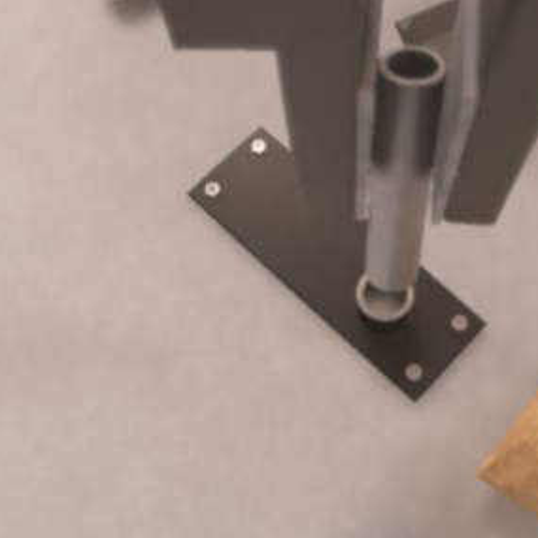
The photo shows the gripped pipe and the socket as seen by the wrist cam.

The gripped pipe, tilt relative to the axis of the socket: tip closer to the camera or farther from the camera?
Closer
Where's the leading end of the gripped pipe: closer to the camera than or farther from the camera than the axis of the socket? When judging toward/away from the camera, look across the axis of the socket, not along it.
Closer
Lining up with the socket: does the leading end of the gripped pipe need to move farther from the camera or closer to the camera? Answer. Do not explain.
Farther
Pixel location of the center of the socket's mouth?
(385,293)
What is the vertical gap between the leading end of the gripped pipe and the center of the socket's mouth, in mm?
30.8 mm
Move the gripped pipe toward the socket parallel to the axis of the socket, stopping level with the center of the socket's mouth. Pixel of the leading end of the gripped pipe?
(386,309)
